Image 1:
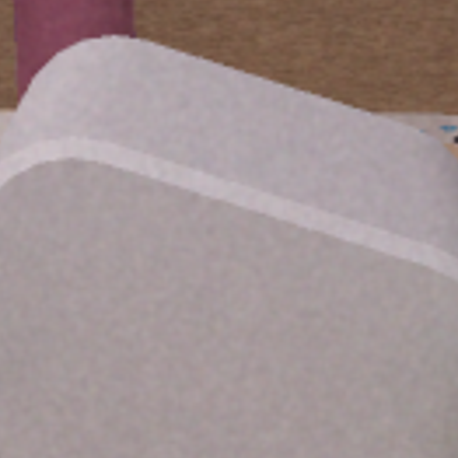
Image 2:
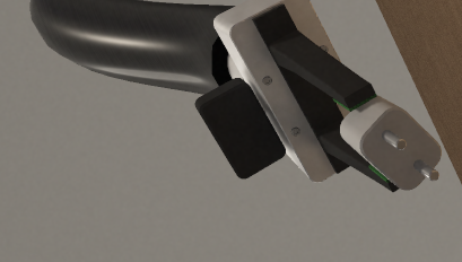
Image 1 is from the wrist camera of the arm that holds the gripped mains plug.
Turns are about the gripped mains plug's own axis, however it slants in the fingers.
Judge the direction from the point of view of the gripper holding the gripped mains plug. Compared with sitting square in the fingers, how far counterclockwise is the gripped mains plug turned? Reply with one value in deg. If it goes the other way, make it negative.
-18

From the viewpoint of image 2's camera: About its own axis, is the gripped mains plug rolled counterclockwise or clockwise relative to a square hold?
counterclockwise

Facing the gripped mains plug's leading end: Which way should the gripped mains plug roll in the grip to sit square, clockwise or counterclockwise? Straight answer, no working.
clockwise

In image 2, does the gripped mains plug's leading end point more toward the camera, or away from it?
toward

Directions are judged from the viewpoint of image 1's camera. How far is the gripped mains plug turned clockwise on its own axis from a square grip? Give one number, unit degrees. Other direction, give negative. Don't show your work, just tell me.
+18
